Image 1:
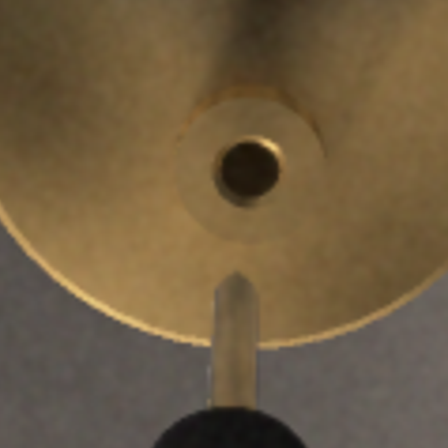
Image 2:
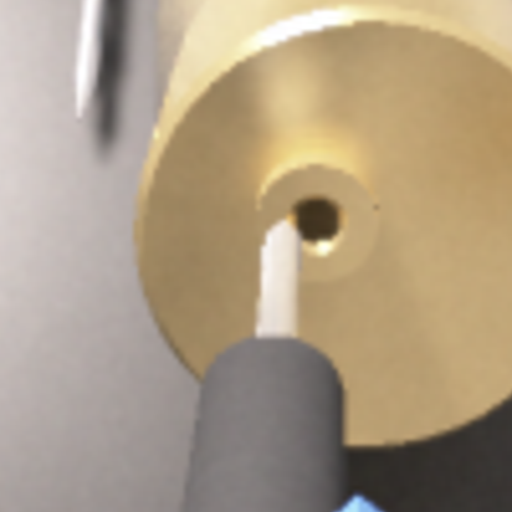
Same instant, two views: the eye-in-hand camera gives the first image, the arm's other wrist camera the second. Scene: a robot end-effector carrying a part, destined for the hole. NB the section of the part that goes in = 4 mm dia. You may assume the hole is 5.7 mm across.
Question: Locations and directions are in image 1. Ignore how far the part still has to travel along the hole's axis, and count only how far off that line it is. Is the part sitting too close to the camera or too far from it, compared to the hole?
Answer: Too far
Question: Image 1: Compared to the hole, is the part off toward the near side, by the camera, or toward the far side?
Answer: Toward the far side, 5.7 mm.
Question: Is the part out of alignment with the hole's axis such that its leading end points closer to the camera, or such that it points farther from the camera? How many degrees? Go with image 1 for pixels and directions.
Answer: farther, 1 degree
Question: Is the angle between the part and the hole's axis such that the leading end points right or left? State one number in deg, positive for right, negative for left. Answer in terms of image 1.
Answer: -1
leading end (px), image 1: (236, 272)
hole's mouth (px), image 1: (250, 172)
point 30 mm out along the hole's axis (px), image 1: (243, 293)
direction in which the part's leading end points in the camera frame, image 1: [-0.01, -0.51, 0.86]
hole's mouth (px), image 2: (316, 224)
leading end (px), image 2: (285, 222)
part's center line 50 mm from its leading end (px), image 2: (269, 446)
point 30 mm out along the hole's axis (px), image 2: (315, 329)
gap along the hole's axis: 11.5 mm
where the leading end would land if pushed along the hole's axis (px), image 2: (287, 187)
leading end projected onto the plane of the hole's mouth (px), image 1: (239, 228)
